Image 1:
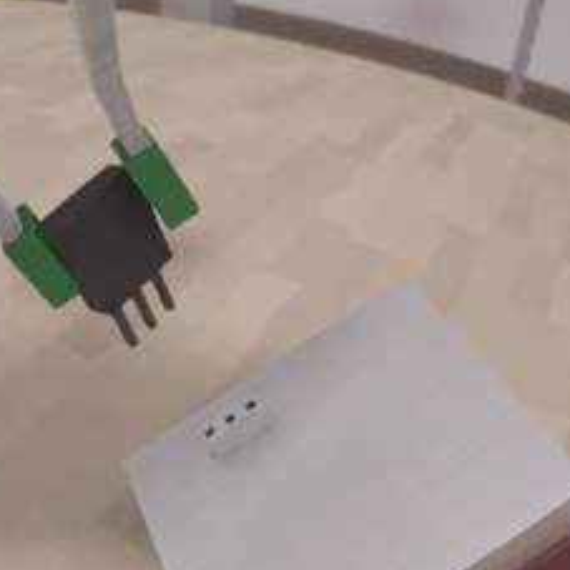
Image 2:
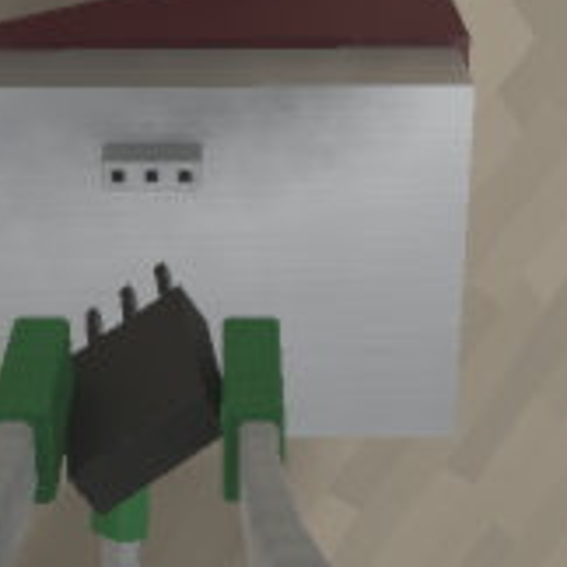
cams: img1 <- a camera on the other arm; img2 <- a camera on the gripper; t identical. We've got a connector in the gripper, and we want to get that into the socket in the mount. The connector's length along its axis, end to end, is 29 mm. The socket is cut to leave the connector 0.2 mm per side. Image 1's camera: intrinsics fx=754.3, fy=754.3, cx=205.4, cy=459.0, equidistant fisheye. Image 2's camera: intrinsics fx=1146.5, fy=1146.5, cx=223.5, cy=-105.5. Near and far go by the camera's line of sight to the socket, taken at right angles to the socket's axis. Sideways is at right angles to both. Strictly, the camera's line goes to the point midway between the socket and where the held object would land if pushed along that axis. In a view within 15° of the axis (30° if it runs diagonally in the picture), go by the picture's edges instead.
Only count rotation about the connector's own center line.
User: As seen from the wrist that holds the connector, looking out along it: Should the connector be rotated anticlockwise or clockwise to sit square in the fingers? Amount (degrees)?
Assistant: Clockwise, 31 deg
